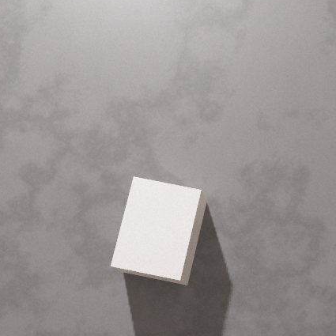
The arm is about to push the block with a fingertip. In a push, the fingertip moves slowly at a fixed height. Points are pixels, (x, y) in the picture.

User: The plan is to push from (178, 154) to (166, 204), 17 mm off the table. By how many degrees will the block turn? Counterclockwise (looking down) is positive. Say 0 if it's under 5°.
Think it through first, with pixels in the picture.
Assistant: In the picture, it goes mostly down.
The center of mass is at (161, 232).
The push's line passes through the center of mass.
Pushing down, through the center of mass, slides it with almost no turn.
Answer: 0
